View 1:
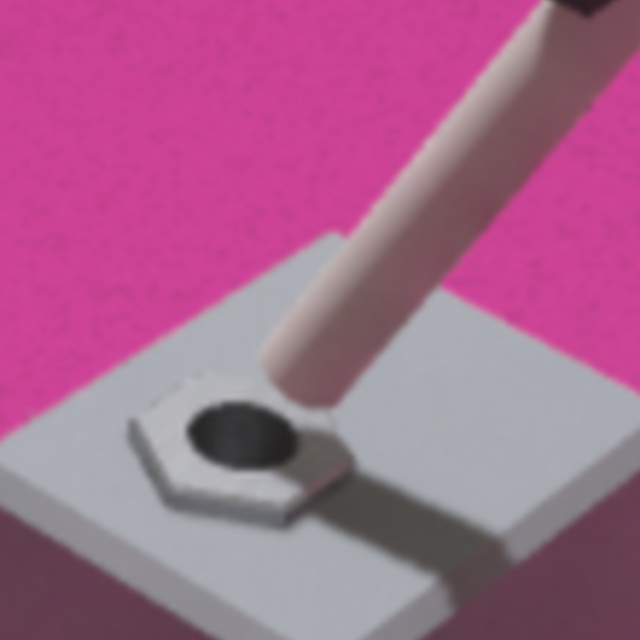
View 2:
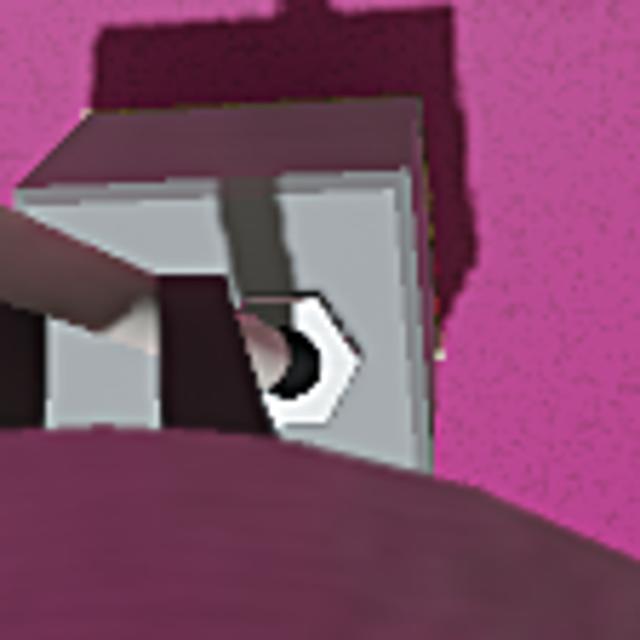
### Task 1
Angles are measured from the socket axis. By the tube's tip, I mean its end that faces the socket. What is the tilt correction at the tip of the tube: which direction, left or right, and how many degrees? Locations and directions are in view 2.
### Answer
Left, 17°
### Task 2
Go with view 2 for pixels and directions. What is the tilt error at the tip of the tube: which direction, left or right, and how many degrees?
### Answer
Right, 17°
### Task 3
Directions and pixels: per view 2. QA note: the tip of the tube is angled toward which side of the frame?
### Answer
Right
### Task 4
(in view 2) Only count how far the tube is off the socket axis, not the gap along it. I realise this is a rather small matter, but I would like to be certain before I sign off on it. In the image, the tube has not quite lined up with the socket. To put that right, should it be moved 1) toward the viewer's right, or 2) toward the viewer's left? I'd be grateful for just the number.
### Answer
1
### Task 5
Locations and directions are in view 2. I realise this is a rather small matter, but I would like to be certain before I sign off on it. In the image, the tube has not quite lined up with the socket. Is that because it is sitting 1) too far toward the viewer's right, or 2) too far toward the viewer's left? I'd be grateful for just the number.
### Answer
2
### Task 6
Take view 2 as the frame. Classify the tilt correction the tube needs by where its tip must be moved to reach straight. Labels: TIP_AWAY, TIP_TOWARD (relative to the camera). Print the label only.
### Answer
TIP_TOWARD
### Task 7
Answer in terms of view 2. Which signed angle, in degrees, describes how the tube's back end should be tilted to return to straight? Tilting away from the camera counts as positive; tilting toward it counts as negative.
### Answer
+19°
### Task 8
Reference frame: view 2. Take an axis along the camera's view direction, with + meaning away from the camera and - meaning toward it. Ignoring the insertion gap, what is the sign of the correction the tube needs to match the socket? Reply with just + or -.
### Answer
+
